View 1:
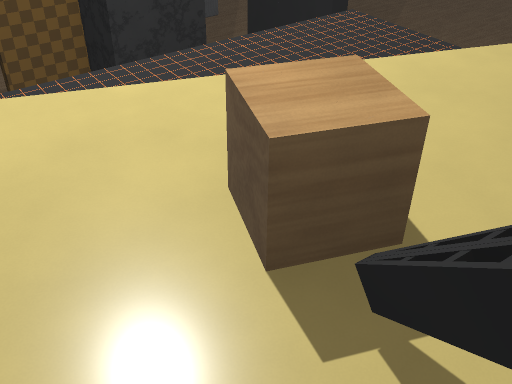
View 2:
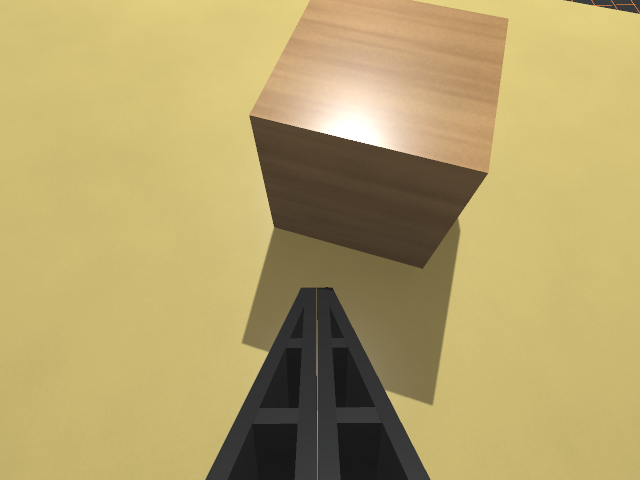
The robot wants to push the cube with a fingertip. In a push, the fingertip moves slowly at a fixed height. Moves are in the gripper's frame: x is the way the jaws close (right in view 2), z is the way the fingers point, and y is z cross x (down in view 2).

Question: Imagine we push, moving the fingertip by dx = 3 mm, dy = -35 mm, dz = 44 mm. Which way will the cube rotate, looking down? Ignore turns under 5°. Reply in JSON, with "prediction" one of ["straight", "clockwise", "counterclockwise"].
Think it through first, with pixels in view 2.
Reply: The push goes from (316, 311) to (326, 152).
In view 2, it goes mostly up.
The center of mass is at (375, 137). Projected to the push's height, it's at (370, 160).
The push's line passes left of the center of mass.
Pushing up, left of the center of mass, turns it clockwise.
Answer: {"prediction": "clockwise"}
